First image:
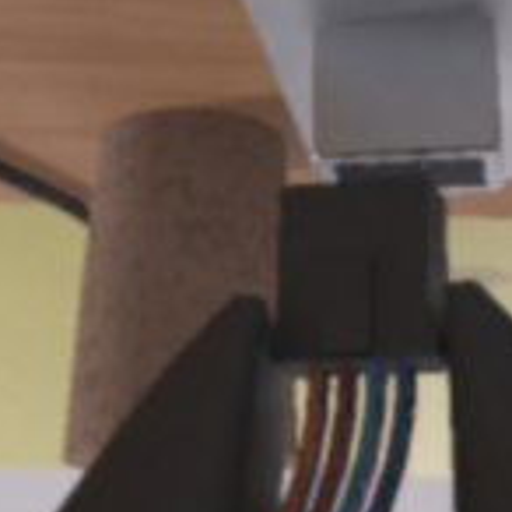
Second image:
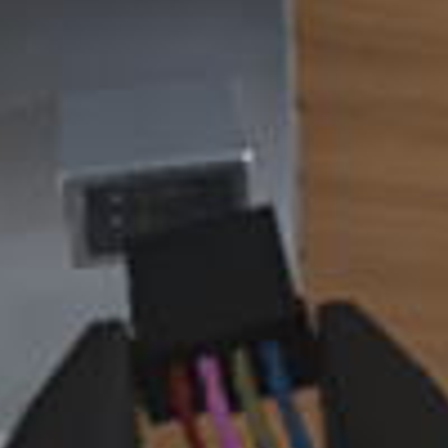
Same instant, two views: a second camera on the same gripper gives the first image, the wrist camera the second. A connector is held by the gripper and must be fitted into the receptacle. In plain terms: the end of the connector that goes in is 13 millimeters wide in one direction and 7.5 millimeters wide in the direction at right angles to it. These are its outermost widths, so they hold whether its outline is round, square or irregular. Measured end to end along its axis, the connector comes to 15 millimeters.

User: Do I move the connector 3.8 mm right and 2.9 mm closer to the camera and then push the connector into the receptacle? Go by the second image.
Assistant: No. That move goes the wrong way. Swing the connector's tail end 2° farther from the camera, pivoting on its leading end. Twist it 9° clockwise, as seen from its tail end. Shift the connector 3.8 mm left and 2.9 mm closer to the camera. Then slide it straight in.
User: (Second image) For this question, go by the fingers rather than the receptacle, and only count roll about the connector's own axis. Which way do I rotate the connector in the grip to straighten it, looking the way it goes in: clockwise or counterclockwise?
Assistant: clockwise
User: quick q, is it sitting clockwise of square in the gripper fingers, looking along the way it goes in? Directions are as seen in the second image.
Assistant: no
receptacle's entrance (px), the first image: (410, 175)
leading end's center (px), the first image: (364, 191)
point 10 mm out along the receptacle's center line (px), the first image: (412, 285)
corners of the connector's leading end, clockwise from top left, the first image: (279, 184), (427, 172), (447, 197), (306, 208)
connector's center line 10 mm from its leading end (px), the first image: (363, 305)
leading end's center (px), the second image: (208, 252)
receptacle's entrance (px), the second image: (159, 215)
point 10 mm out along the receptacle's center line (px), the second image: (166, 291)
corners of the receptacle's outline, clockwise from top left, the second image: (76, 187), (233, 170), (238, 241), (87, 258)
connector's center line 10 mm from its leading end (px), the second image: (219, 327)
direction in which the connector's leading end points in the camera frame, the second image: [-0.11, -0.71, 0.69]
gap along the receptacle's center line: 2.3 mm
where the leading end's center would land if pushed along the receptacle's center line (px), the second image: (205, 236)
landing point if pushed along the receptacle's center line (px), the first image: (364, 166)
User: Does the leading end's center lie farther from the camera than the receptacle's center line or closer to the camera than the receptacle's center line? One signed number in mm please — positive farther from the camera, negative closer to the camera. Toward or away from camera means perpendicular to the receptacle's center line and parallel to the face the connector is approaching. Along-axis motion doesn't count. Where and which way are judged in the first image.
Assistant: -2.5
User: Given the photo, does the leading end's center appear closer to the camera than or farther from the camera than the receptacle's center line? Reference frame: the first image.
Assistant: closer
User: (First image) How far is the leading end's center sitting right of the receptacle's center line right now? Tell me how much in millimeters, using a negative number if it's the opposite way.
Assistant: -4.1
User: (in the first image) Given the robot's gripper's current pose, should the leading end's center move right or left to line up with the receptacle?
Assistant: right
